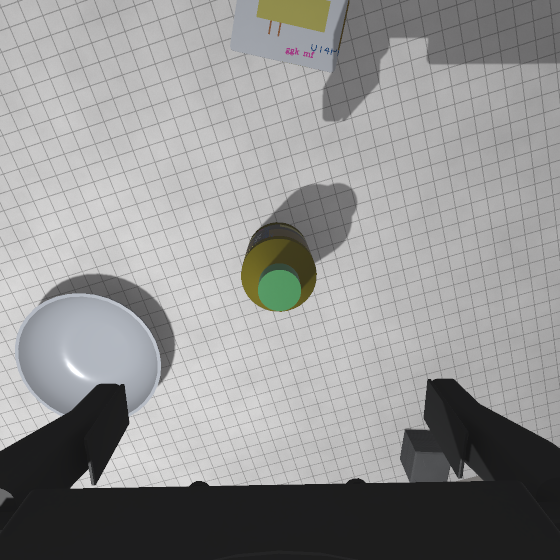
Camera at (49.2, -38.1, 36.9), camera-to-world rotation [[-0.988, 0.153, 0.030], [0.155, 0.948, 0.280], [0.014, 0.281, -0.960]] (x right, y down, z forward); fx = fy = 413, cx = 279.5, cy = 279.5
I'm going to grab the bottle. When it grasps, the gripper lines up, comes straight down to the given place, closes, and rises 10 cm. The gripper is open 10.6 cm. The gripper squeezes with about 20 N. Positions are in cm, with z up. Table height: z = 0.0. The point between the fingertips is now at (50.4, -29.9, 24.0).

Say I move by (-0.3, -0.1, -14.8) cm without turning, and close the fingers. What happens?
It's held firmly, and lifts cleanly.

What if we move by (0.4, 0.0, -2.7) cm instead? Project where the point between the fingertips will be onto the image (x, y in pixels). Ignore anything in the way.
(265, 366)

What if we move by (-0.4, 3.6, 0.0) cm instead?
(302, 482)
